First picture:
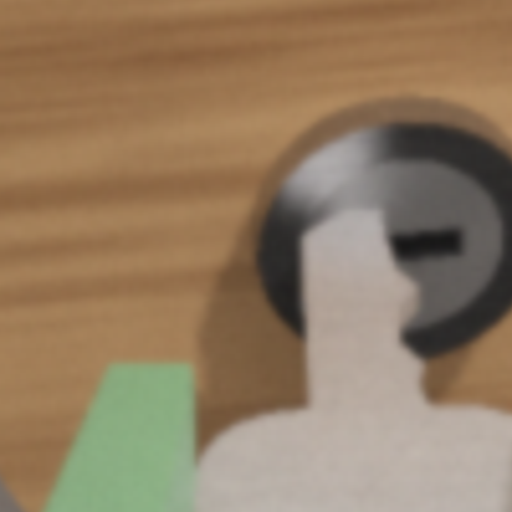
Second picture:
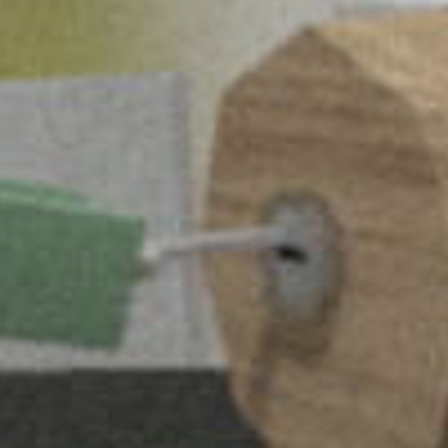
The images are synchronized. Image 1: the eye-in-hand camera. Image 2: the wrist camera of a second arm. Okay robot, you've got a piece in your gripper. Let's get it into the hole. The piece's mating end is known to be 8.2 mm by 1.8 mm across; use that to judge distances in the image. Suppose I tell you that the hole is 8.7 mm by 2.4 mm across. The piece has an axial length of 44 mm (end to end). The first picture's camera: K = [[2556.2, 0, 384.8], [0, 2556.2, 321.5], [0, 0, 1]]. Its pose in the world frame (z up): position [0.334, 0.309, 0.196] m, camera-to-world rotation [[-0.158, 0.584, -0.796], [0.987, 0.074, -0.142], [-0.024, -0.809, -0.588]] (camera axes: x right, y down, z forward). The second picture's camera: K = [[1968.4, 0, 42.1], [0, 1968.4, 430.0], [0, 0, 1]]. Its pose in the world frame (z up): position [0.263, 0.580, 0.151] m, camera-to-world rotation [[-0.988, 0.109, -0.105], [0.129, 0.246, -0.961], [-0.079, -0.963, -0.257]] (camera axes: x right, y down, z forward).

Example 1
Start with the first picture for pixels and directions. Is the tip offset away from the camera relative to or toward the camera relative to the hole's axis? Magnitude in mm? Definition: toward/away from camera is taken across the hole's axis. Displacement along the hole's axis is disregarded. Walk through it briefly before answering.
The first picture: tip at (362, 221), hole at (402, 247)
The second picture: tip at (279, 235), hole at (291, 254)
Let g be the gap along the axis, d the offset away from the first picture's camera, and s the offset to the right in the first picture
s ≈ -2.2 mm
In the first picture it looks -2.5 mm out along the axis: 0.58 g + 0.82 d + 0.01 s = -2.5
In the second picture it looks 1.3 mm out along the axis: 0.86 g + 0.01 d - 0.52 s = 1.3
Solving: g = 0.2 mm, d = -3.2 mm
Answer: Toward, 3.2 mm
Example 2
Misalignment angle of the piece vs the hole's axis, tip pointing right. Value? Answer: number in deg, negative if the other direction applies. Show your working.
Tip at (362, 221)
20 mm back along its center line: (374, 400)
If it were straight, that would be at (408, 396)
The difference has a component of 33.2 px left
At about 16.07 px/mm, that's 33.2 / 16.07 = 2.1 mm
Its tail end leans asin(2.1 / 20) = 6° that way, so its tip points right
Answer: 6
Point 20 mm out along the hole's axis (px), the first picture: (451, 423)
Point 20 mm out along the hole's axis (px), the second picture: (179, 273)
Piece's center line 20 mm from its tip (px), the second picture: (161, 252)
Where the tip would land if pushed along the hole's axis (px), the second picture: (281, 234)
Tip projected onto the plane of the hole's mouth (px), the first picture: (361, 218)
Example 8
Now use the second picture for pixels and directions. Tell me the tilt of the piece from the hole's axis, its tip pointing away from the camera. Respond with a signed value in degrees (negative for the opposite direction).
-6
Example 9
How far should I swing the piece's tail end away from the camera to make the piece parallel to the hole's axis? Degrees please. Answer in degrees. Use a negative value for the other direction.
-6
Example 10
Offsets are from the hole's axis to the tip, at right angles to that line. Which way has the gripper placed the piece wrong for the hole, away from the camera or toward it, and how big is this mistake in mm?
Away from the camera, 2.1 mm.
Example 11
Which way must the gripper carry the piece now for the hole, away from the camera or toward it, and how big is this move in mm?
Toward the camera, 2.1 mm.
